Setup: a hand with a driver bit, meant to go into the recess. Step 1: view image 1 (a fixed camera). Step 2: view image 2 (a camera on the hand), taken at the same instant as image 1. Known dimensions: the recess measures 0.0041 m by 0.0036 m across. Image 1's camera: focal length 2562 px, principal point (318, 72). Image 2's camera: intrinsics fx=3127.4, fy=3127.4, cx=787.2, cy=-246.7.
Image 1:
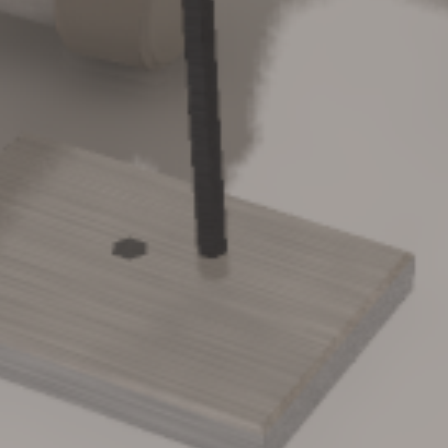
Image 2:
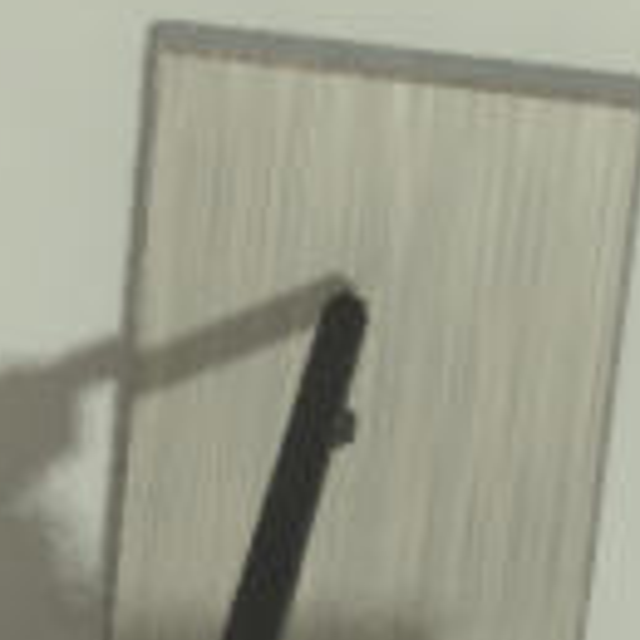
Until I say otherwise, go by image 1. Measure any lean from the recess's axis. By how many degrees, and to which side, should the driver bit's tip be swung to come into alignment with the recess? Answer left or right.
3 degrees, left
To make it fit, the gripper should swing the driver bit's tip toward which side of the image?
Left
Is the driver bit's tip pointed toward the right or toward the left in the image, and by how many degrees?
Toward the right, 3°
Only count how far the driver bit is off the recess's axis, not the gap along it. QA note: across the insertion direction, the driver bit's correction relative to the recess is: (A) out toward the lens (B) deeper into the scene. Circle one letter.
B
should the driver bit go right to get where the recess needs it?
no
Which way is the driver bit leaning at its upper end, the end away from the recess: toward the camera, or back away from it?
Back away from it
